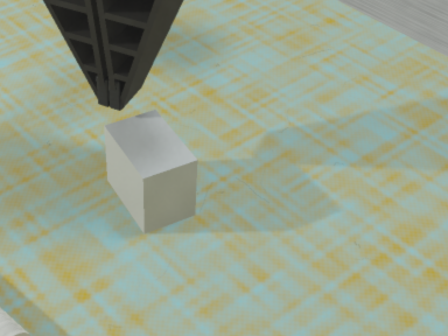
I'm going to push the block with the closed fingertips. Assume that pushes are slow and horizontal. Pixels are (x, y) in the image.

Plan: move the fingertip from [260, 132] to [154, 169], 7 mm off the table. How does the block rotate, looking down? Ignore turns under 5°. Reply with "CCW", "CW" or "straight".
CCW
